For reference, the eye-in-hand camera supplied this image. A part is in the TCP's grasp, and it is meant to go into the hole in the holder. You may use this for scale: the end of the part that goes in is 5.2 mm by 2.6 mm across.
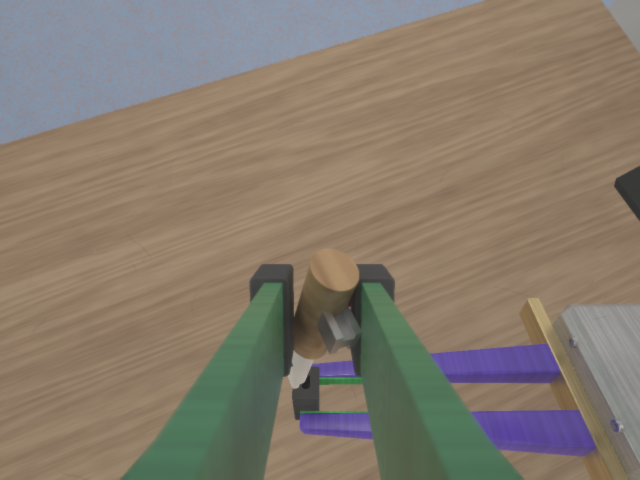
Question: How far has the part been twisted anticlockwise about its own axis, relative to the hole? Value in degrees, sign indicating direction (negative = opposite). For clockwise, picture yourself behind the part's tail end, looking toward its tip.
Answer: 24
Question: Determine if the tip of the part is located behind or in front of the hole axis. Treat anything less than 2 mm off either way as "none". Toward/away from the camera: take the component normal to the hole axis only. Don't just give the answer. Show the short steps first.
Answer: Tip at (293, 381), hole at (306, 381)
Gap along the axis ≈ 24.0 mm
Pushed straight in, it lands at (296, 409)
Its miss has a component of 26.2 px toward the viewer
Scale that way ≈ 2.57 px/mm
Offset = 26.2 / 2.57 = 10.2 mm
Final answer: in front
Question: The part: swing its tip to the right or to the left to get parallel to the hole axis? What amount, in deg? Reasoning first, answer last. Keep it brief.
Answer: Tip at (293, 381)
50 mm back along its center line: (326, 292)
If it were straight, that would be at (282, 288)
The difference has a component of 43.4 px to the right
At about 4.16 px/mm, that's 43.4 / 4.16 = 10.4 mm
Its tail end leans asin(10.4 / 50) = 12° that way, so its tip points to the left
Final answer: right, 12°
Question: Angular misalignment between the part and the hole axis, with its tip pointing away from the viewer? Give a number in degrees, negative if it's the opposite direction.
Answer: 2
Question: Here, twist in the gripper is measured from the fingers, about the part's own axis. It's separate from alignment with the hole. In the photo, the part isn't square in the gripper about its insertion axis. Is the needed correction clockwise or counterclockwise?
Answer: Clockwise
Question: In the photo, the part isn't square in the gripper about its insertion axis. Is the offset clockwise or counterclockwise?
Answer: Counterclockwise
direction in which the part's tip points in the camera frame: [-0.21, 0.69, 0.69]
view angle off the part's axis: 25°
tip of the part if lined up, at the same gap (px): (303, 351)
